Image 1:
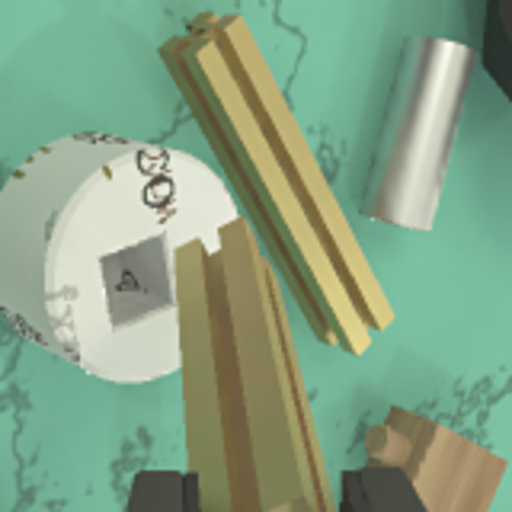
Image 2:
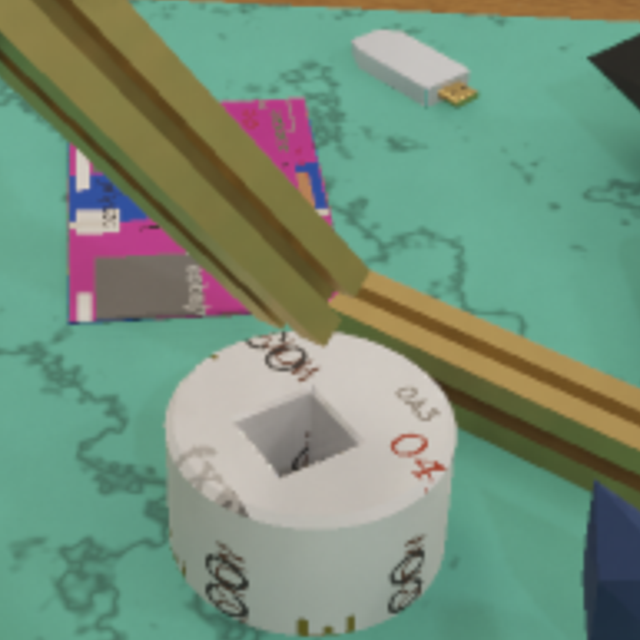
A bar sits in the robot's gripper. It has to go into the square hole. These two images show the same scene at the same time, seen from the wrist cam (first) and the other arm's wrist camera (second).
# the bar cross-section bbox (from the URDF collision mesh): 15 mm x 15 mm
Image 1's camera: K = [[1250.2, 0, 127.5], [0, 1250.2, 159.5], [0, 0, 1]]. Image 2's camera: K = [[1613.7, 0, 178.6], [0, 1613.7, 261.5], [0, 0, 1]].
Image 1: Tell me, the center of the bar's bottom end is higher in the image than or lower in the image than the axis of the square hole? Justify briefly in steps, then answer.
Tip at (225, 264), square hole at (138, 281)
Gap along the axis ≈ 22.0 mm
Pushed straight in, it lands at (160, 242)
Its miss has a component of 44.4 px up in the image
Scale that way ≈ 4.84 px/mm
Offset = 44.4 / 4.84 = 9.2 mm
Answer: higher

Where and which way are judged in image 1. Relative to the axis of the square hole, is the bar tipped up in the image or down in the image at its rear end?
down

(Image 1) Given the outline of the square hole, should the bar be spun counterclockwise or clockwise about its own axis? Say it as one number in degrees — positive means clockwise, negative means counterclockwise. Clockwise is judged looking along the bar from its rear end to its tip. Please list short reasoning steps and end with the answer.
Across its tip, its midline runs from (191, 280) to (260, 247)
Matched to the square hole, that would run from (187, 269) to (264, 259)
So it's rolled about 19° counterclockwise
Answer: 19

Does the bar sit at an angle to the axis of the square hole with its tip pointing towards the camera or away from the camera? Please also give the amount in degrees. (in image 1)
away, 28°

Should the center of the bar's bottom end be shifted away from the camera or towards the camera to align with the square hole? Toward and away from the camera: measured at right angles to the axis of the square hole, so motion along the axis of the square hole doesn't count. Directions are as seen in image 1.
towards

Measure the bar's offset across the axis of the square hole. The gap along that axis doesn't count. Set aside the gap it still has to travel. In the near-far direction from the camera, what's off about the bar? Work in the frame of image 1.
It's too far from the camera.
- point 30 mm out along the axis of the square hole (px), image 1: (228, 316)
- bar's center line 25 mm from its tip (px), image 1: (234, 320)
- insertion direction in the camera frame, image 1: [-0.55, -0.14, 0.82]
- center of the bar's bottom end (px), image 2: (313, 295)
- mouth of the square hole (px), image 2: (296, 430)
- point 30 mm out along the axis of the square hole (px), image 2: (299, 290)
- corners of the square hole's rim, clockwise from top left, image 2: (234, 418), (310, 389), (360, 441), (281, 474)
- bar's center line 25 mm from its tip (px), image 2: (242, 222)
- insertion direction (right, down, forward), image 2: [0.03, 0.80, 0.60]
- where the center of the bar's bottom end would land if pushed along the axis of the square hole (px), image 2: (310, 395)
